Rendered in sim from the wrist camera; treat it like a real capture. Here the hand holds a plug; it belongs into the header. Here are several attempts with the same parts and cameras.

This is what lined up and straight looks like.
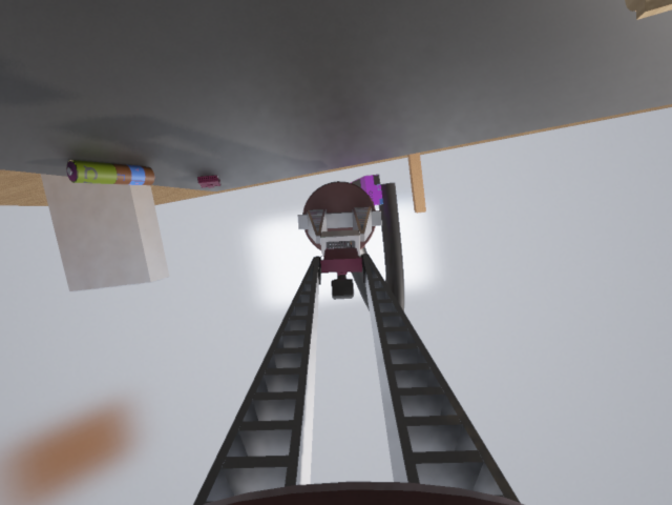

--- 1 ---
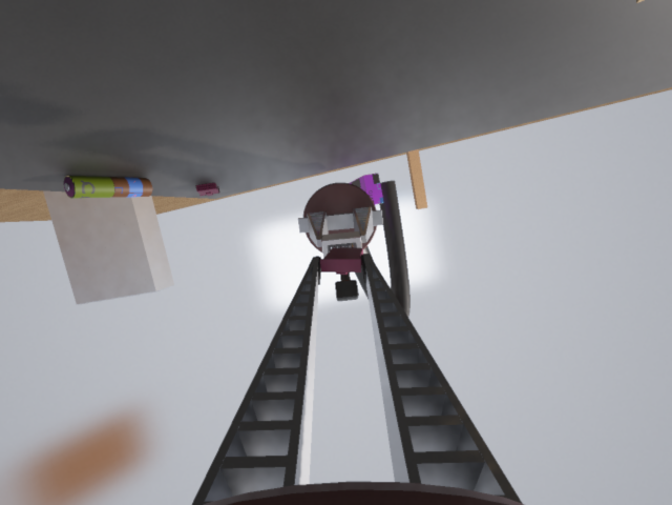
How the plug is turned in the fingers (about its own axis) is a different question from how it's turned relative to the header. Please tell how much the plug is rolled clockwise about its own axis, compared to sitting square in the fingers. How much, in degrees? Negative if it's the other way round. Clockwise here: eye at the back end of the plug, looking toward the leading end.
0.0
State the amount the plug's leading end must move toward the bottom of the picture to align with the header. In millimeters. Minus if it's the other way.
1.5
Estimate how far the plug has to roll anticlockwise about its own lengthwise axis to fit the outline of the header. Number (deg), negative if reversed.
2.8
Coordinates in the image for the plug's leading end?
(347, 253)
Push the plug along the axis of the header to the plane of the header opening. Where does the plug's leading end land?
(346, 246)

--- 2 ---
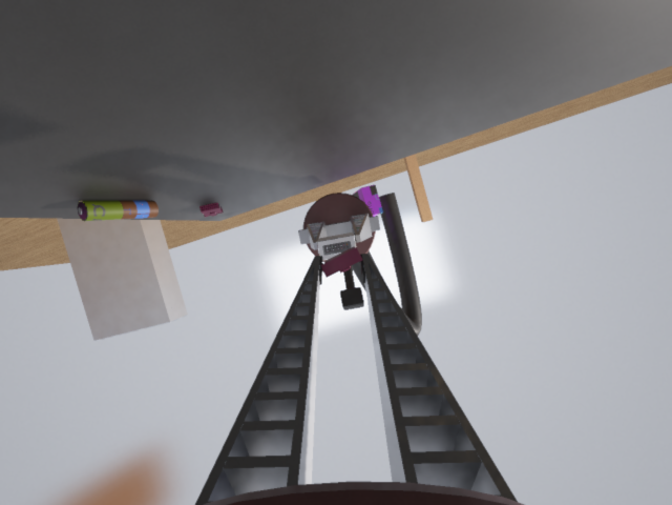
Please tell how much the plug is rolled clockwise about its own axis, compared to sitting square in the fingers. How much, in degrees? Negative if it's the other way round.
-24.1
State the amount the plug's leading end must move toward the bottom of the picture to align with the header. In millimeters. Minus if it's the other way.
-2.3
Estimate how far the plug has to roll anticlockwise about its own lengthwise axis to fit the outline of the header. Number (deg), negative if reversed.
-16.6
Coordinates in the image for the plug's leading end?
(342, 258)
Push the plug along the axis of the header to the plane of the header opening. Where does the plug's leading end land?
(342, 251)

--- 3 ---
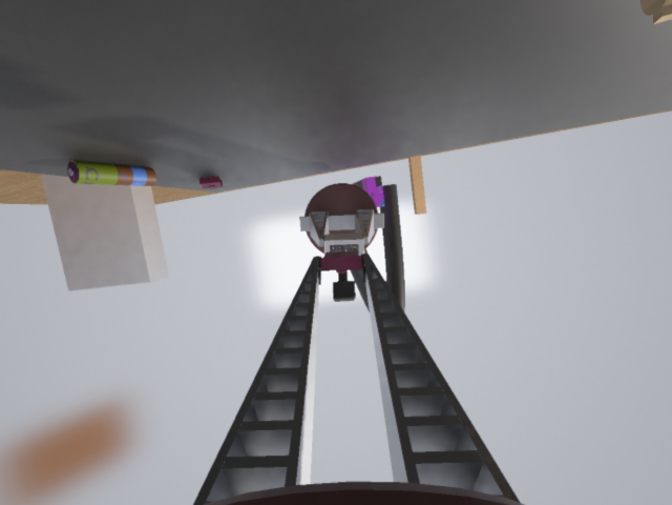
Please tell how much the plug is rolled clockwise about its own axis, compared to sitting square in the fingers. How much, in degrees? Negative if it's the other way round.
0.0
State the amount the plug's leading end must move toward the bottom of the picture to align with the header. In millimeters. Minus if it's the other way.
-0.4
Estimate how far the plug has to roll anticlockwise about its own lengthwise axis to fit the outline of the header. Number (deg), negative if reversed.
-0.4
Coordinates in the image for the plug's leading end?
(341, 256)
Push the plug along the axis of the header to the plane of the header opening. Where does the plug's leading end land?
(341, 250)

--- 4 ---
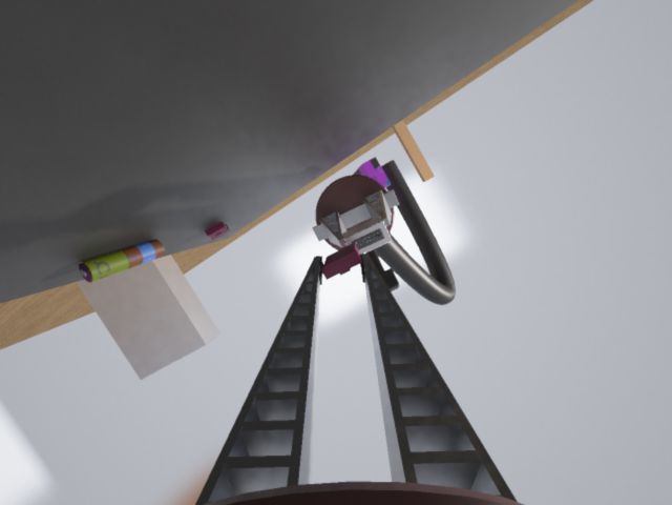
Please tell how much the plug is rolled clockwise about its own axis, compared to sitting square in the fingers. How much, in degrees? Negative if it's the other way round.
-24.4
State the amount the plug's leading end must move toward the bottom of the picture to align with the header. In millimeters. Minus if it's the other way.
-7.8
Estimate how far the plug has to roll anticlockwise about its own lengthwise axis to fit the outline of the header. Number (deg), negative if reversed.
-1.9
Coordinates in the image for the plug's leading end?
(342, 254)
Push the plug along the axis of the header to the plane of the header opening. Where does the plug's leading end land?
(342, 252)

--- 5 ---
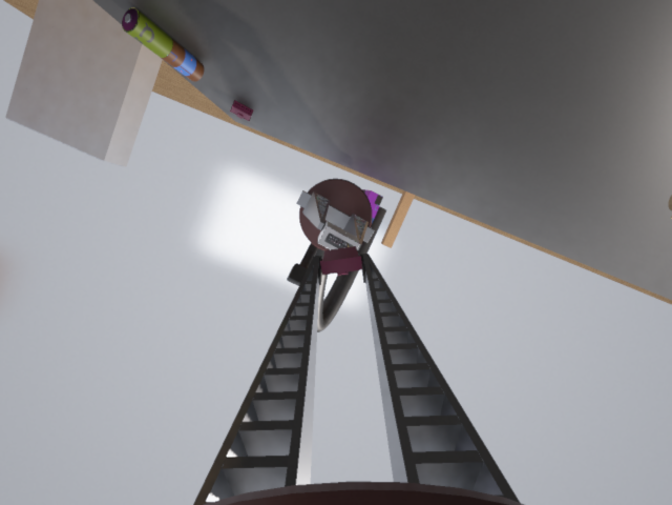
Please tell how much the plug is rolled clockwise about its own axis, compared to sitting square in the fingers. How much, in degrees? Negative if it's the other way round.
-5.4
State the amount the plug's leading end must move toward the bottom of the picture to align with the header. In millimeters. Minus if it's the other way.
-0.1
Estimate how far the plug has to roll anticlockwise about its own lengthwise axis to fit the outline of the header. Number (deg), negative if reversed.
-37.2
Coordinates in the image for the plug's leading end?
(340, 253)
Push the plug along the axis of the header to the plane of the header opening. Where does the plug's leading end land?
(339, 243)

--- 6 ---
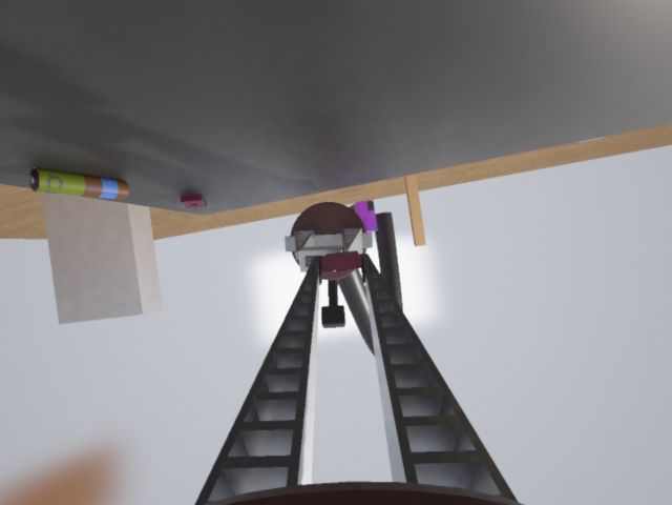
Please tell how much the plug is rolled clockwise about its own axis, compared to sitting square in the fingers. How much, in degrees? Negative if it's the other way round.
-3.8
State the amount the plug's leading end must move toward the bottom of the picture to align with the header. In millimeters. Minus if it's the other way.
2.2
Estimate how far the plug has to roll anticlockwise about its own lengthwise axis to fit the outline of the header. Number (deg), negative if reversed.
-3.8
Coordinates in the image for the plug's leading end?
(342, 257)
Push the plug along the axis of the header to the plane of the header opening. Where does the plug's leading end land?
(342, 257)

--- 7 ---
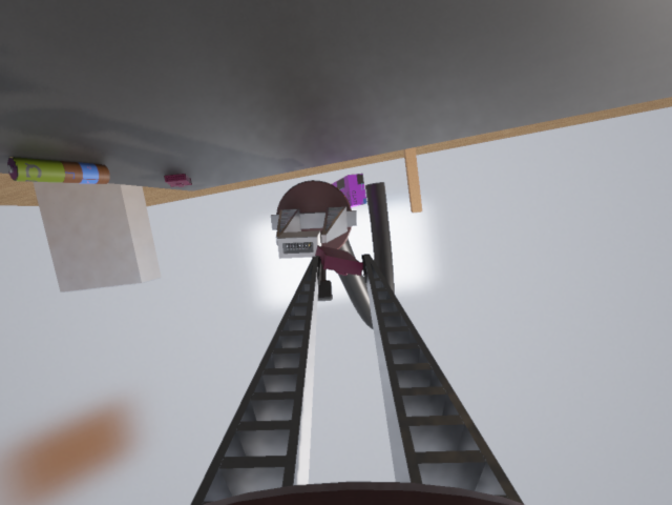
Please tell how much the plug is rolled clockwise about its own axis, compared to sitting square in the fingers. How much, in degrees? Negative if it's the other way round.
17.4
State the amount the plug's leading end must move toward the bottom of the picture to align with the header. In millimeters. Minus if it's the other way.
-0.8
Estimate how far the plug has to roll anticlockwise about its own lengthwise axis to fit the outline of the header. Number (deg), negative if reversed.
17.2
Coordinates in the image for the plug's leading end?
(331, 253)
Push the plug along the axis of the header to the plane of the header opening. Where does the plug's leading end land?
(331, 249)
